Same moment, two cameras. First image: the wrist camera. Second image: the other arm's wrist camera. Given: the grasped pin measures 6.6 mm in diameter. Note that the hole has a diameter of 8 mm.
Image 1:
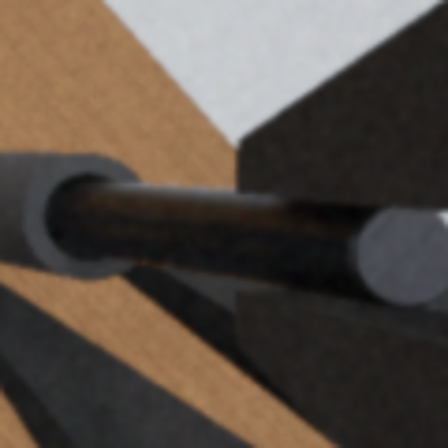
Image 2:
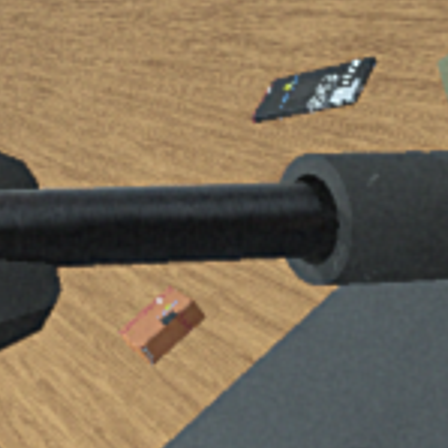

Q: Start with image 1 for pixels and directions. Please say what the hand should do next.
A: It's lined up and straight, so push it straight in.
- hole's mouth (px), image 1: [88, 217]
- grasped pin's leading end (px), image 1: [93, 217]
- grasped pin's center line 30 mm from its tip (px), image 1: [390, 253]
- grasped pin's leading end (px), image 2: [303, 219]
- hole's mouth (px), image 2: [310, 219]
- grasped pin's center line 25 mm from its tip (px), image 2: [23, 229]
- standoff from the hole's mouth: 0.7 mm
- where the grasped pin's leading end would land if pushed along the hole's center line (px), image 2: [310, 219]
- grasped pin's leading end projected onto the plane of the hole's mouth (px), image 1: [88, 217]
